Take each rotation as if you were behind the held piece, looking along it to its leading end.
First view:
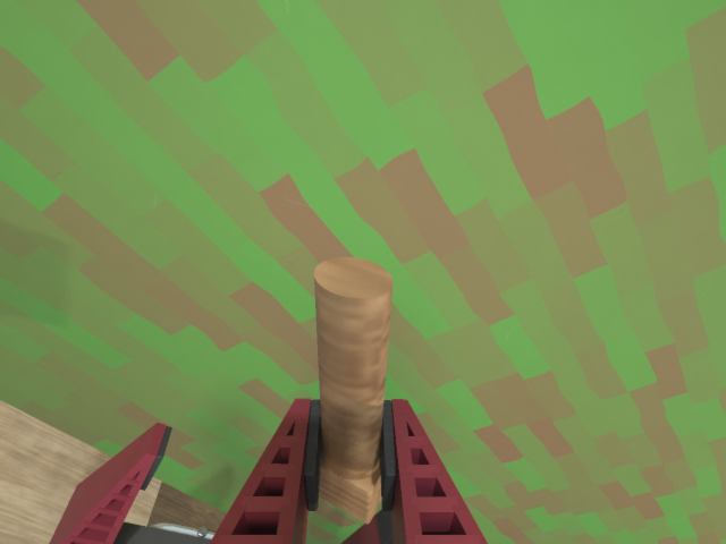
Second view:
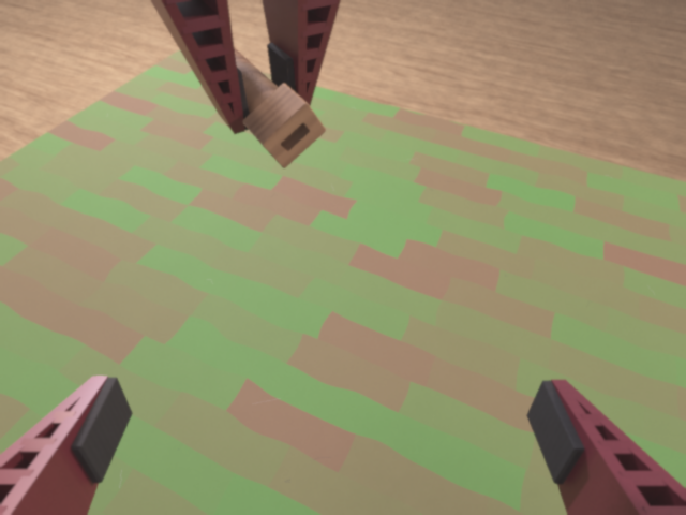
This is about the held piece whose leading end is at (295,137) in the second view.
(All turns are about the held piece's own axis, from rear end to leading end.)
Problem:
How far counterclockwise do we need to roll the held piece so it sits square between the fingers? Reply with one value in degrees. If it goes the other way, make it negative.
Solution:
29
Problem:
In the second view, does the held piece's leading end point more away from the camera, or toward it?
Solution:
toward
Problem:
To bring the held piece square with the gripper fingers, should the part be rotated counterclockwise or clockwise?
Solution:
counterclockwise
